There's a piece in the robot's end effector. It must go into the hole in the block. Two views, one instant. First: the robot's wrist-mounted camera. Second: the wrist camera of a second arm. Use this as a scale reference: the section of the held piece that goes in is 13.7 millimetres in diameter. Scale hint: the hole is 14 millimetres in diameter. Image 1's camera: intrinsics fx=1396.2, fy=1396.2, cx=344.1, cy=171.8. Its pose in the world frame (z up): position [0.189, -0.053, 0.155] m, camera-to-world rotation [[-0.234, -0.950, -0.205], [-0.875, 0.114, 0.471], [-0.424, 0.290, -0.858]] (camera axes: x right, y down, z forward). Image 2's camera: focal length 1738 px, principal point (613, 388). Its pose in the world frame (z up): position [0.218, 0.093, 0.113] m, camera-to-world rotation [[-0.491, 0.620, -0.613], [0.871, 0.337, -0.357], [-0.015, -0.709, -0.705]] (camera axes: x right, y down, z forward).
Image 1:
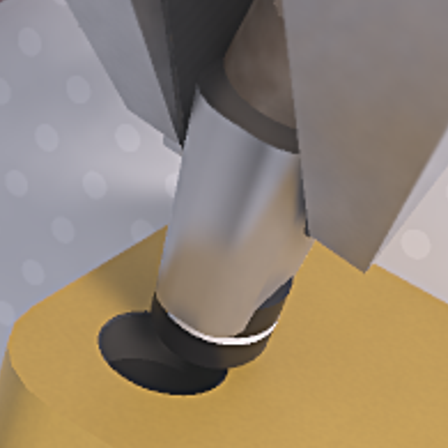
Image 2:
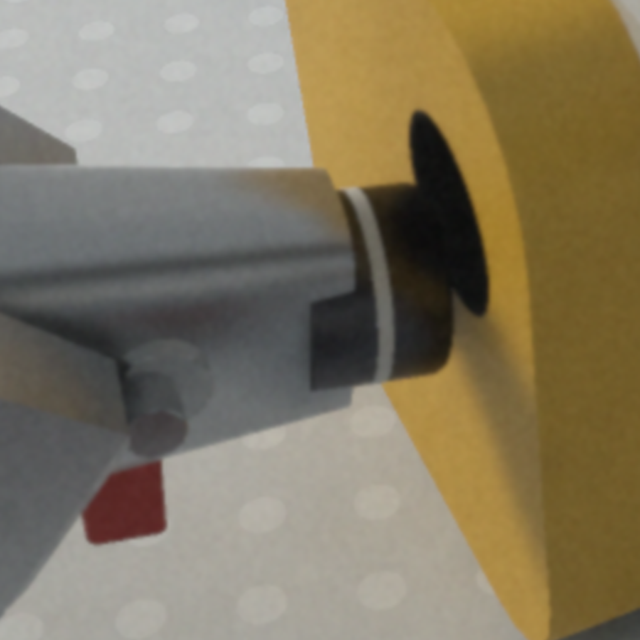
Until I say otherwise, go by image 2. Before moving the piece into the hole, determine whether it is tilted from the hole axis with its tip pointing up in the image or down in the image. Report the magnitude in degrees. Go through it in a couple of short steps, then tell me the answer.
Tip at (427, 277)
20 mm back along its center line: (136, 317)
If it were straight, that would be at (147, 365)
The difference has a component of 49.9 px up in the image
At about 15.09 px/mm, that's 49.9 / 15.09 = 3.3 mm
Its back end leans asin(3.3 / 20) = 9° that way, so its tip points down in the image
Answer: 9° down
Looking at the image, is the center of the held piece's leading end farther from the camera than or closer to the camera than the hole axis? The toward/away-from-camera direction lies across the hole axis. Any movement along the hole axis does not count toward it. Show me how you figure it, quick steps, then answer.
Image 2: tip at (427, 277), hole at (448, 214)
Image 1: tip at (208, 325), hole at (164, 351)
Let g be the gap along the axis, d the offset away from image 2's camera, and s the offset downward in image 2
s ≈ 3.7 mm
In image 2 it looks 2.7 mm out along the axis: 0.97 g + 0.24 d = 2.7
In image 1 it looks 3.8 mm across the axis (right is positive): 0.95 d - 0.32 s = 3.8
Solving: g = 1.5 mm, d = 5.2 mm
Answer: Farther
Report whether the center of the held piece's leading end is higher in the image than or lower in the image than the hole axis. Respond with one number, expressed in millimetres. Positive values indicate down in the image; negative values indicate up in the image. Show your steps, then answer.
Tip at (427, 277), hole at (448, 214)
Gap along the axis ≈ 1.5 mm
Pushed straight in, it lands at (447, 271)
Its miss has a component of 54.0 px down in the image
Scale that way ≈ 14.58 px/mm
Offset = 54.0 / 14.58 = 3.7 mm
Answer: +3.7
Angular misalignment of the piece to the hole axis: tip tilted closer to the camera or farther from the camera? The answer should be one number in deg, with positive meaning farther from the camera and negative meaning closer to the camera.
+1
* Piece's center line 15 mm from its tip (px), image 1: (247, 227)
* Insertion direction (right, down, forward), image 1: [-0.31, 0.84, 0.44]
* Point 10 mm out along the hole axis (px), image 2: (306, 257)
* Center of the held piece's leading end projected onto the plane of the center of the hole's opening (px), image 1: (204, 335)
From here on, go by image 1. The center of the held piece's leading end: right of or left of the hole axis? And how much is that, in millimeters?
3.7 mm right
